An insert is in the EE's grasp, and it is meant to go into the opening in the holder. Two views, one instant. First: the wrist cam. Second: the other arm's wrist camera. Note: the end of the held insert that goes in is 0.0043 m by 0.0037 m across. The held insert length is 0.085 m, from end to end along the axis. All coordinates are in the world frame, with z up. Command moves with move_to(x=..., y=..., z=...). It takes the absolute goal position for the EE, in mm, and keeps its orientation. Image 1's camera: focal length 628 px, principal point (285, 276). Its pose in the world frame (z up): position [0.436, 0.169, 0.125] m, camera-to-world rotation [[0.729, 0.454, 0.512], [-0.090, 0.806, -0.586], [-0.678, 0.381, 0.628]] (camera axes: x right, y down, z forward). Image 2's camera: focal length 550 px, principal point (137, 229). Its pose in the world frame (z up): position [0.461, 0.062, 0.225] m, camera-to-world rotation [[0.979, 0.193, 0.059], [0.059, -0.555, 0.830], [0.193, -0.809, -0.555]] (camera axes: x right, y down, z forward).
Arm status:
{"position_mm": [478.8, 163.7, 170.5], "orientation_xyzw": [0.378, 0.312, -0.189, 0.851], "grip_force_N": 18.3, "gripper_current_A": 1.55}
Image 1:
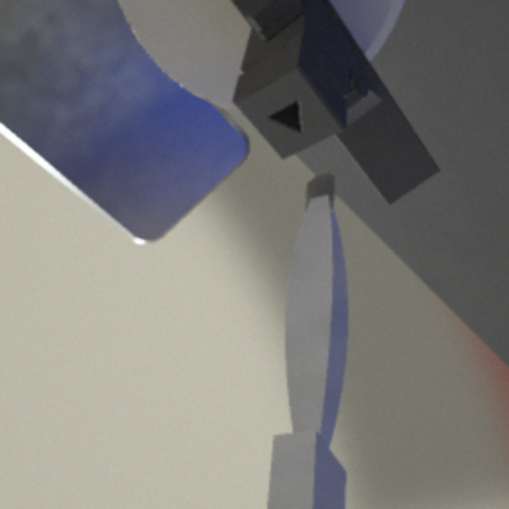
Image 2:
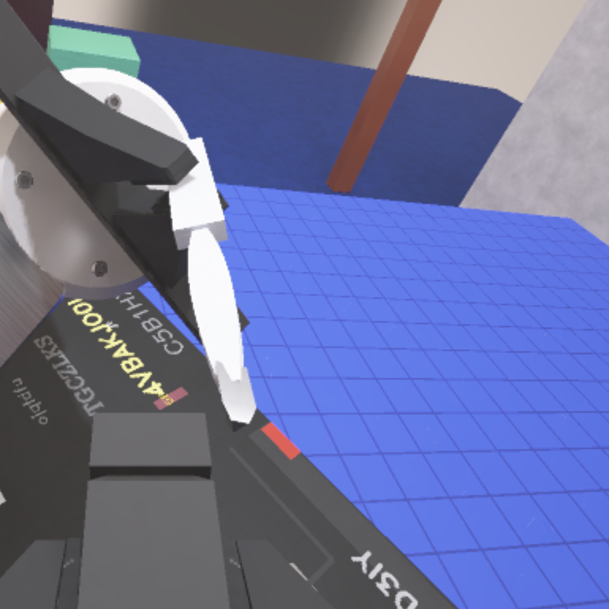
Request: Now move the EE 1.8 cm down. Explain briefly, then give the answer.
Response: Now at [478.8, 163.7, 170.5]
Move by [0.0, 0.0, -18.0]
x: 478.8 + 0.0 = 478.8
y: 163.7 + 0.0 = 163.7
z: 170.5 - 18.0 = 152.5
Final answer: move_to(x=478.8, y=163.7, z=152.5)
